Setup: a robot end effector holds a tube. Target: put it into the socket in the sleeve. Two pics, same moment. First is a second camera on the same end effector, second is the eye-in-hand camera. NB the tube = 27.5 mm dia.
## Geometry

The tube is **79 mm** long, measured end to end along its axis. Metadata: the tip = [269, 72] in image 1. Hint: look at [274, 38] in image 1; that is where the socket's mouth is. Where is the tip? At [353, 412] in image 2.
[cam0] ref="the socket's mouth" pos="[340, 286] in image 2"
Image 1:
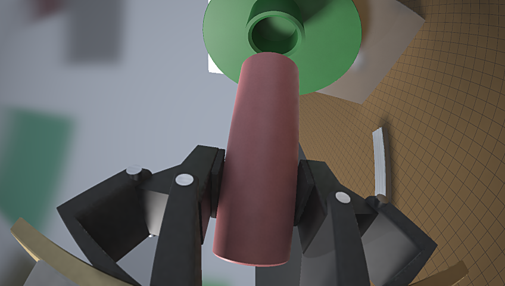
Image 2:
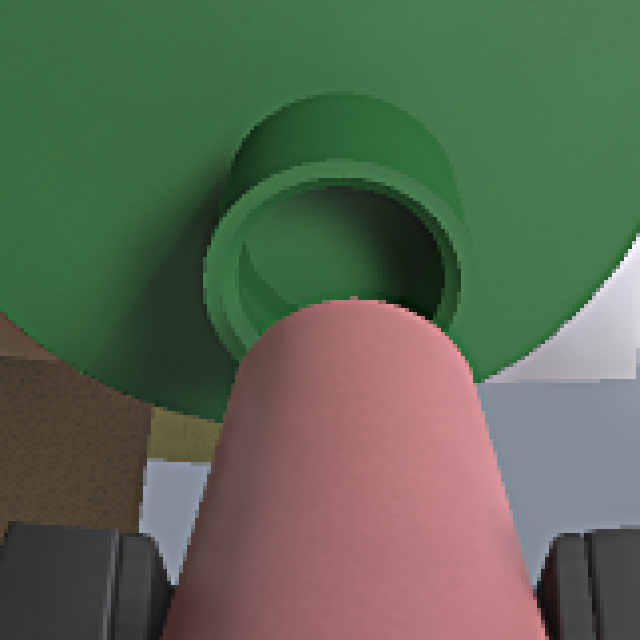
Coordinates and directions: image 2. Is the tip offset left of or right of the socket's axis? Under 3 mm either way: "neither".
neither

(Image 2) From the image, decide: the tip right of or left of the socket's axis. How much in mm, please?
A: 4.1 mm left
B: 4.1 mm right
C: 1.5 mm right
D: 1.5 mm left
C

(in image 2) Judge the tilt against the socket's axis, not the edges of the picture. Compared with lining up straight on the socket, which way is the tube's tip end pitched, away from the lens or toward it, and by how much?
Away from the lens, 9°

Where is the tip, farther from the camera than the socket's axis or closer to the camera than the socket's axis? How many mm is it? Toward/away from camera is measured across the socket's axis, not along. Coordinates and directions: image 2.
0.8 mm farther
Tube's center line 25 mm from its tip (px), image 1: [265, 118]
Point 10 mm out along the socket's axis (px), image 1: [274, 46]
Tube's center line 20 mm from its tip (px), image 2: [353, 481]
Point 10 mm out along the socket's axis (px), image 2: [340, 316]
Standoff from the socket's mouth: 34.8 mm
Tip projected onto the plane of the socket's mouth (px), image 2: [351, 291]
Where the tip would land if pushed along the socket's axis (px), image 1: [272, 36]

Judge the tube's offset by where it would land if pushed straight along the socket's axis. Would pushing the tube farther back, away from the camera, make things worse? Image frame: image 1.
No

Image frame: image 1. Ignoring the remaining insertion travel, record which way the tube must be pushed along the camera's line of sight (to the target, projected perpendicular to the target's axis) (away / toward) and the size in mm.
Away, 0.9 mm
